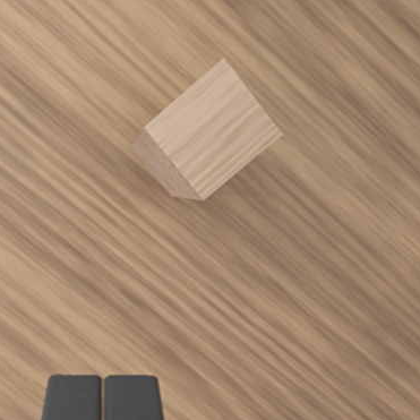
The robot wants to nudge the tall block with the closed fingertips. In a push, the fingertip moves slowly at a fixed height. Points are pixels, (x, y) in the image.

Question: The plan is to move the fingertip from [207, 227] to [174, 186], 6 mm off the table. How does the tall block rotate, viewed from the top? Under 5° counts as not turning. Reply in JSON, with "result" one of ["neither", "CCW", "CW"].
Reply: {"result": "CW"}

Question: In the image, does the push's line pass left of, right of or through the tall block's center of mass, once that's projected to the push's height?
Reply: Left of it

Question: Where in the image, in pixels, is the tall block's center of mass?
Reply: [192, 141]

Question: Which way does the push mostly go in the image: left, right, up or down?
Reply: up
